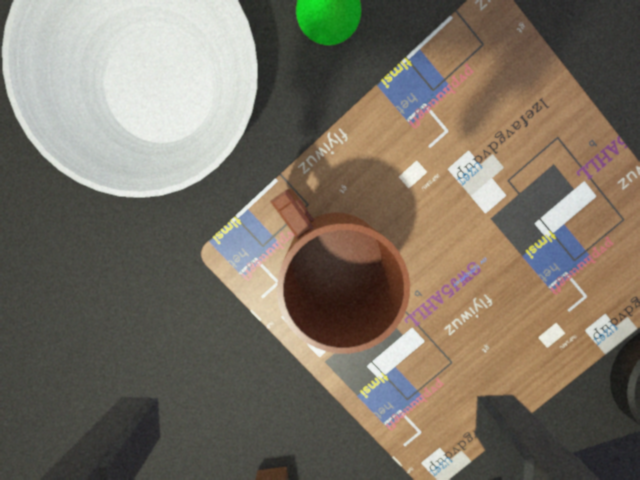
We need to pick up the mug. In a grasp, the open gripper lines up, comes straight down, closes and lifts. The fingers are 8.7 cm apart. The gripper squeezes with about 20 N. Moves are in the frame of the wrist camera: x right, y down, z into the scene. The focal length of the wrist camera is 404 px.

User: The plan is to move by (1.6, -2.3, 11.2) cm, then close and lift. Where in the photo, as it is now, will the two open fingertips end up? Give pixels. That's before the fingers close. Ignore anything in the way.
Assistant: (269, 286) and (426, 286)

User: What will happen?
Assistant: The fingers miss it, and close on air.
